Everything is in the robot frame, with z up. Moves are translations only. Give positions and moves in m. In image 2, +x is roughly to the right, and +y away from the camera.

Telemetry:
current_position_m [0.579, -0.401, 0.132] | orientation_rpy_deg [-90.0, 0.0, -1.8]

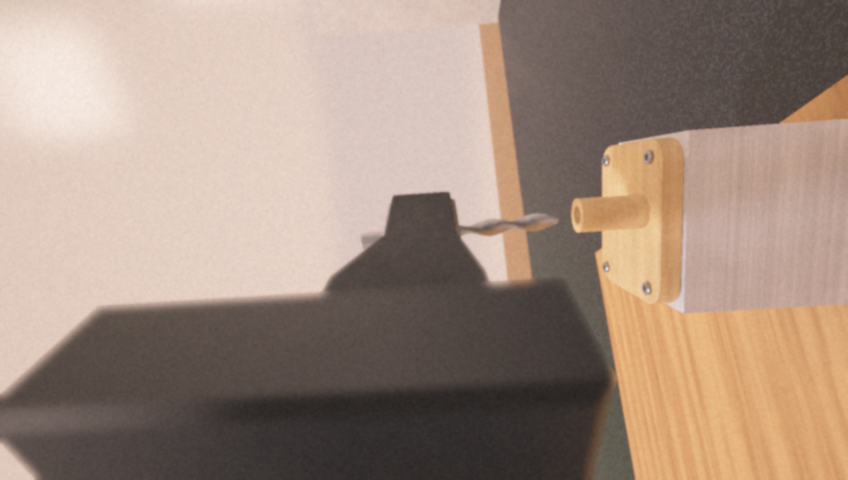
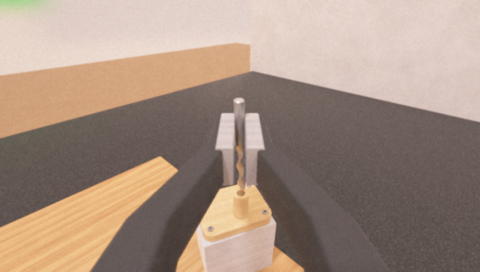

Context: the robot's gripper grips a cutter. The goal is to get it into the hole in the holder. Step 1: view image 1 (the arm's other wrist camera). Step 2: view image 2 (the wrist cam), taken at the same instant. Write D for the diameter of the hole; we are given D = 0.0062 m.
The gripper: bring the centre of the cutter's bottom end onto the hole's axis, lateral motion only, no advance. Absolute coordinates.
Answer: [0.579, -0.398, 0.132]
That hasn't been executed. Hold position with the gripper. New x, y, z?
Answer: [0.579, -0.401, 0.132]
